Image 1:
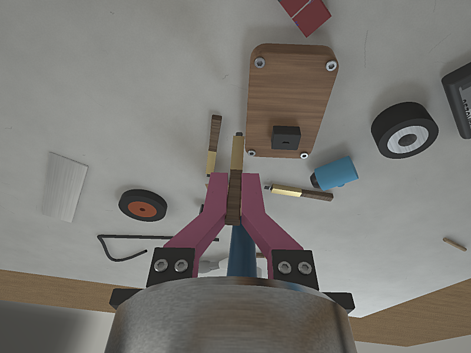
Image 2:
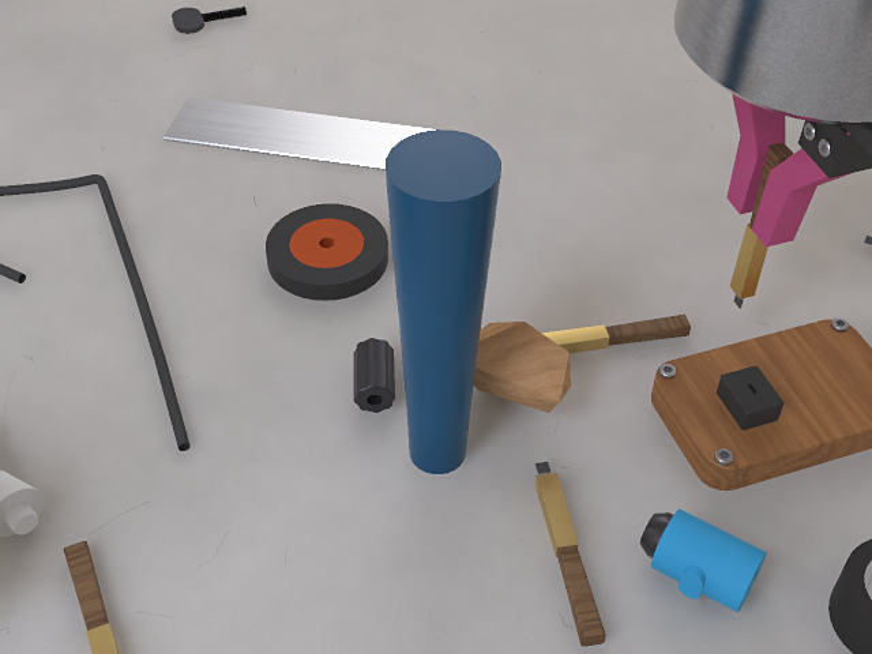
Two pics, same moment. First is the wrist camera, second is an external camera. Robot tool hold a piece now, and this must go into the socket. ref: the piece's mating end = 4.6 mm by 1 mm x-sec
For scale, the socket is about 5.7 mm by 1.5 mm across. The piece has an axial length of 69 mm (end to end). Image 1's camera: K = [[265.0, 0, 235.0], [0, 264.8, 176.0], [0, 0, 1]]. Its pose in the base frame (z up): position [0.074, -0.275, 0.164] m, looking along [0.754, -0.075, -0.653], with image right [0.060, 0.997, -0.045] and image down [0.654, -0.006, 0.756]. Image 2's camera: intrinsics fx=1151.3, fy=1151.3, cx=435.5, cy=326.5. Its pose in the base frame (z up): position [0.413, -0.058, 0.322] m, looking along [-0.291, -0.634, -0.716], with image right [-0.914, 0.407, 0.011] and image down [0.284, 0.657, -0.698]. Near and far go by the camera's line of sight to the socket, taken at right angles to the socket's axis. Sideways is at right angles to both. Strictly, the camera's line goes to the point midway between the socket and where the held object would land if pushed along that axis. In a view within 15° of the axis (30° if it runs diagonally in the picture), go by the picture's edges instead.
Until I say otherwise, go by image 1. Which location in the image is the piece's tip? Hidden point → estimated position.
[239, 132]
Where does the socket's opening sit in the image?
[285, 142]
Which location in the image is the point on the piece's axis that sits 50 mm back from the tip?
[234, 191]
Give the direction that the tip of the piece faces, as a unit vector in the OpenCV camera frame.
[0.06, -0.75, 0.66]
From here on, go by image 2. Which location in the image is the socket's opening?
[752, 388]
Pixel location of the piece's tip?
[738, 305]
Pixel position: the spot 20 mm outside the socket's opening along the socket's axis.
[764, 349]
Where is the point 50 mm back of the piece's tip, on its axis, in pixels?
[768, 196]
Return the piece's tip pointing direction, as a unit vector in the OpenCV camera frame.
[-0.02, 0.71, 0.70]
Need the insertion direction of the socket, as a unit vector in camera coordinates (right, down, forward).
[-0.01, 0.70, 0.72]
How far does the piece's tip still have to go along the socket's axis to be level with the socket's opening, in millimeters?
5.9 mm
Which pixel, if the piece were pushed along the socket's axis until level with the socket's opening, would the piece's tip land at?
[734, 316]
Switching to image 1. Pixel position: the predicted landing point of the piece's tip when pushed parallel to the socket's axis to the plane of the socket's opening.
[239, 126]
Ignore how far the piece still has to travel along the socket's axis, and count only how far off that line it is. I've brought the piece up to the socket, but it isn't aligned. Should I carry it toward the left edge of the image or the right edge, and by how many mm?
The right edge, 31.5 mm
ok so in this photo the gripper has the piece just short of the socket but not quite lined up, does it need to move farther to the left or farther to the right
farther to the right
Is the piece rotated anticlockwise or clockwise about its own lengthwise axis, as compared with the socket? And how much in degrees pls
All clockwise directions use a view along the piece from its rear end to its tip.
Hard to tell from this view: somewhere between 12° clockwise and 16° anticlockwise. I'd look again from closer, or from another side.
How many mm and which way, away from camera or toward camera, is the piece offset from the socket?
16.1 mm toward the camera.
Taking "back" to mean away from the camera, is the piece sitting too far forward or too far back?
too far forward
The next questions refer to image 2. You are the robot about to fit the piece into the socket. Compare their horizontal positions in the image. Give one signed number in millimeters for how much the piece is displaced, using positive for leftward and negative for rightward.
+12.9 mm
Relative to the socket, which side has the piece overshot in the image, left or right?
Left
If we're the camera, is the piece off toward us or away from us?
away from us
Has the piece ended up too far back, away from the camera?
Yes
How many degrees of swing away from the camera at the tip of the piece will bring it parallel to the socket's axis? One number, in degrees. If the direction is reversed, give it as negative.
1
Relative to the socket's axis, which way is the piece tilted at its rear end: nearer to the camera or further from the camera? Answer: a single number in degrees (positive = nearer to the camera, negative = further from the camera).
-1
